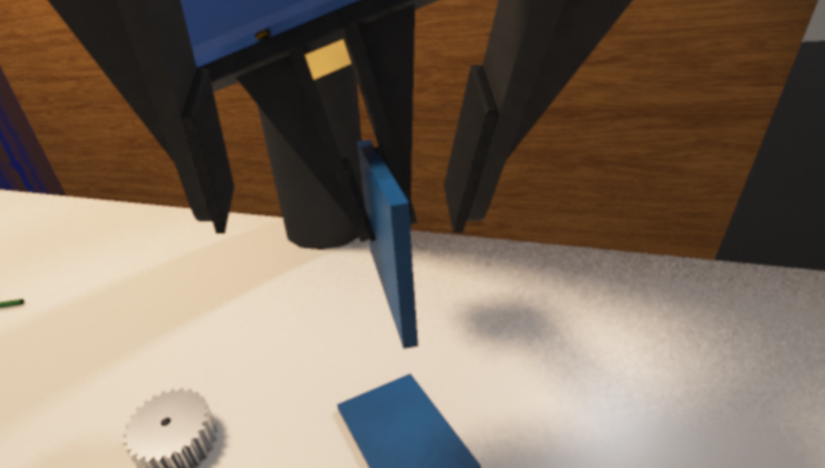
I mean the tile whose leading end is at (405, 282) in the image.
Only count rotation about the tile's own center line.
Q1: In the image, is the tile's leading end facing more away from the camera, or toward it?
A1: Toward
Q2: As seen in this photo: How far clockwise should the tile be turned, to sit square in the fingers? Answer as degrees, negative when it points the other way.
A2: -11
